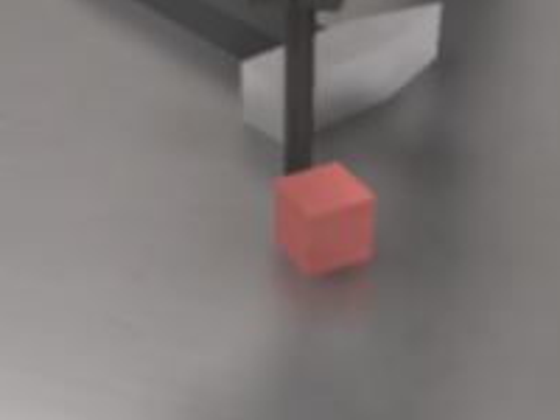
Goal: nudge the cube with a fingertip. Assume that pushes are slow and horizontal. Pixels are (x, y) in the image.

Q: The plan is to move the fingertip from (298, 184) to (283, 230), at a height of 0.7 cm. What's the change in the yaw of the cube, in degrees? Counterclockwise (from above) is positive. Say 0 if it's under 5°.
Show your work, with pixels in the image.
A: In the image, it goes mostly down.
The center of mass is at (323, 218). Projected to the push's height, it's at (322, 230).
The push's line passes left of the center of mass.
Pushing down, left of the center of mass, turns it counterclockwise.
Answer: 39
